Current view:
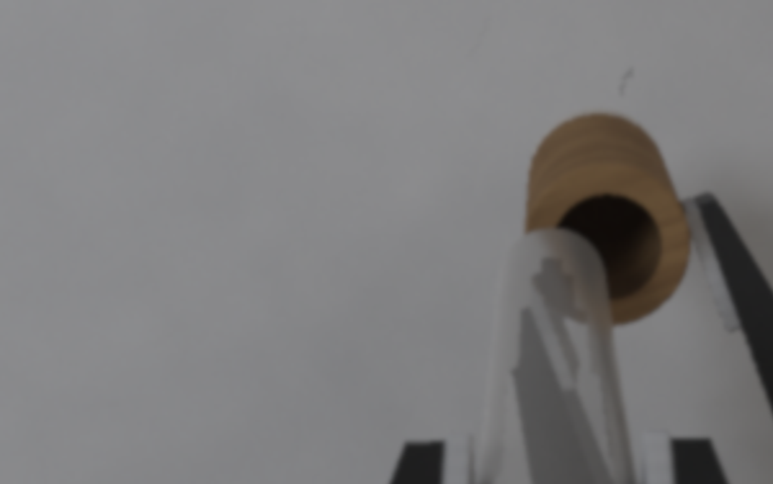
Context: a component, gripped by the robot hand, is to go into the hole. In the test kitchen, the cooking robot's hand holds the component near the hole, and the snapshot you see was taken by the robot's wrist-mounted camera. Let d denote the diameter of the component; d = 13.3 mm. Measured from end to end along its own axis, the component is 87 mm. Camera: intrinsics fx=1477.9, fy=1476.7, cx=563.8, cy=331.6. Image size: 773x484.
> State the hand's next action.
Shift the component 7 mm right and 3 mm toward the top of the picture. Then guide it straight in.
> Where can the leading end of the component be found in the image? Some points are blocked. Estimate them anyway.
[551, 277]
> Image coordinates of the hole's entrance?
[606, 247]
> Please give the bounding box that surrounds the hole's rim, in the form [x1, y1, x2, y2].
[551, 193, 662, 300]
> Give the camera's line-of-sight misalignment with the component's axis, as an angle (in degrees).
15.3°
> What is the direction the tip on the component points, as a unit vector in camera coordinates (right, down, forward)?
[-0.02, -0.30, 0.95]
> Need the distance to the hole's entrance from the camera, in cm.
18.7 cm
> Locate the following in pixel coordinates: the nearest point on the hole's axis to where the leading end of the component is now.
[607, 253]
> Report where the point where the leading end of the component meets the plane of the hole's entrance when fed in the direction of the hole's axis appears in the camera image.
[551, 271]
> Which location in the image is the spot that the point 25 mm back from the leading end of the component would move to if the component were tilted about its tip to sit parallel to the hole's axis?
[551, 339]
